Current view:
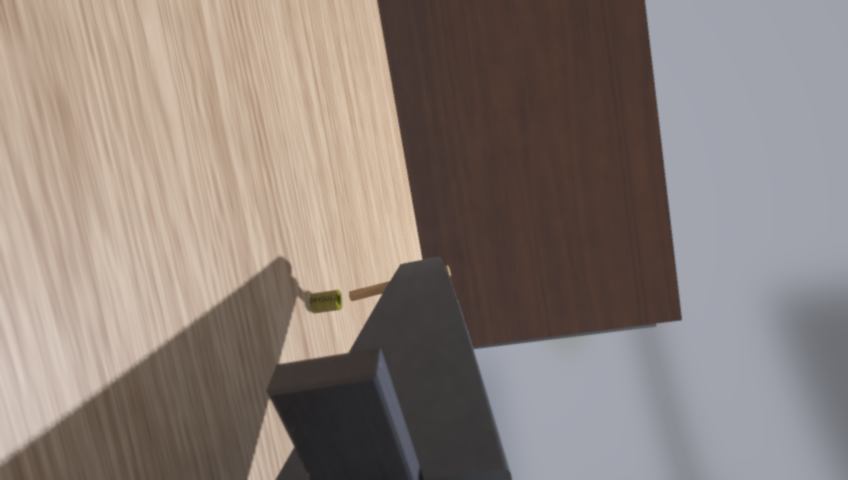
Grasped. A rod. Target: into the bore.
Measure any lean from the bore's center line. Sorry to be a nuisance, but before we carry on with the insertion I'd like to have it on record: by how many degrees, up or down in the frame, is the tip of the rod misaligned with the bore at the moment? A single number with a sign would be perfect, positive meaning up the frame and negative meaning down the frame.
-6.1°
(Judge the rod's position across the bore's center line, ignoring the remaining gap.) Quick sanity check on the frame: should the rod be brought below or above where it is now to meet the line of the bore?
Below
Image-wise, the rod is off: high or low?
High
